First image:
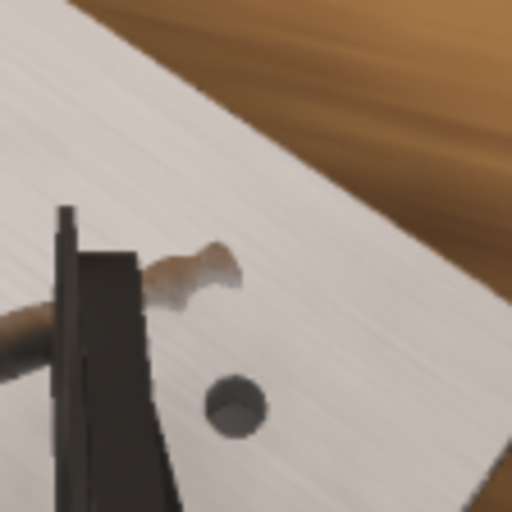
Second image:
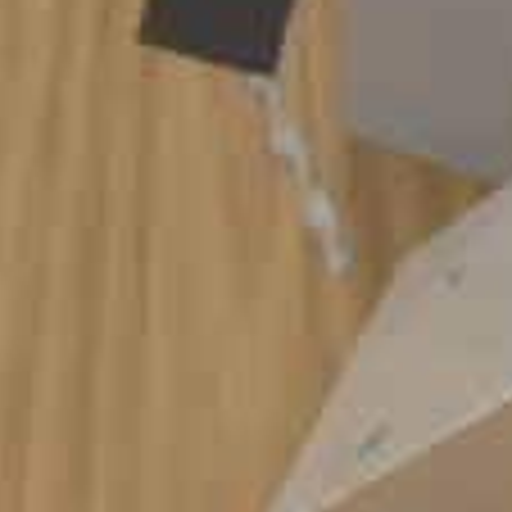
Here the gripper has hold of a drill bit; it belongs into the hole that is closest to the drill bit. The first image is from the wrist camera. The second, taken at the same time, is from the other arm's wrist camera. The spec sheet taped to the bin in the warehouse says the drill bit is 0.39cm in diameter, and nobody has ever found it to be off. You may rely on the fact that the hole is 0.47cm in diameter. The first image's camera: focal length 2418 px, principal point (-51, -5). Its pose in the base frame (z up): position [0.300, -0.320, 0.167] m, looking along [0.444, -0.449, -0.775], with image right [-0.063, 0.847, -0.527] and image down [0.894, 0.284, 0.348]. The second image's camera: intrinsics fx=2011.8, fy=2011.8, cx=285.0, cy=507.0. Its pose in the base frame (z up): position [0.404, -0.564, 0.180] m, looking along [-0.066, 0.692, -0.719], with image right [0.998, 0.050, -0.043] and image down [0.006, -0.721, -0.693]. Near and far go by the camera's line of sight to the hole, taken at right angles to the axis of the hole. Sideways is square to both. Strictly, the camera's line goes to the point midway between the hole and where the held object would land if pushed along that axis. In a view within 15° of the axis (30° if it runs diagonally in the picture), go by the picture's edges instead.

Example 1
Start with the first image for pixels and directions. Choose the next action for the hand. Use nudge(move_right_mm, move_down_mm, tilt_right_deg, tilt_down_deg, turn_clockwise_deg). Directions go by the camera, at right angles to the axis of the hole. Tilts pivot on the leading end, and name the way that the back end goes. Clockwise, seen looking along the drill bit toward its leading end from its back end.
nudge(0.3, 8.2, 25, -20, 0)
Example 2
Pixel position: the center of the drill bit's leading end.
(226, 265)
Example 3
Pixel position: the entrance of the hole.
(235, 406)
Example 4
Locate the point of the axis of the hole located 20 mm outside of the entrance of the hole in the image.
(235, 353)
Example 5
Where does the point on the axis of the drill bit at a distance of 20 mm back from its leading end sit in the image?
(101, 312)
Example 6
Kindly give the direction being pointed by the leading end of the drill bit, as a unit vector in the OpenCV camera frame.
[0.51, -0.06, 0.86]
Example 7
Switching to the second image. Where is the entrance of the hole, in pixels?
(453, 278)
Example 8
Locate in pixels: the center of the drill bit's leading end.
(337, 264)
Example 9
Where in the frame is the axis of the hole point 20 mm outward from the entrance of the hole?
(334, 165)
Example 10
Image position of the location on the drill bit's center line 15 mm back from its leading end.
(295, 168)
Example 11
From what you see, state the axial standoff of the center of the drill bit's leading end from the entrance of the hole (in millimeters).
12 mm
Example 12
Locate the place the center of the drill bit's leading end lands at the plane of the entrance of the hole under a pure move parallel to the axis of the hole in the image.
(406, 327)
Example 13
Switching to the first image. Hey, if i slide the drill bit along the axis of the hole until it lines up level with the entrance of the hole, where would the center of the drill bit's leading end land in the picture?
(227, 300)
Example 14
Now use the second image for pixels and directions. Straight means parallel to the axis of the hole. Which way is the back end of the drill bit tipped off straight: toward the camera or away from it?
The back end is tipped toward the camera.
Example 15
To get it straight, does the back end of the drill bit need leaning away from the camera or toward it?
Away from the camera
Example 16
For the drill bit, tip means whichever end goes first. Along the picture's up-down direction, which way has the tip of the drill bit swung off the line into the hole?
Downward
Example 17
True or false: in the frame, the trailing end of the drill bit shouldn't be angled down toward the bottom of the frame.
False
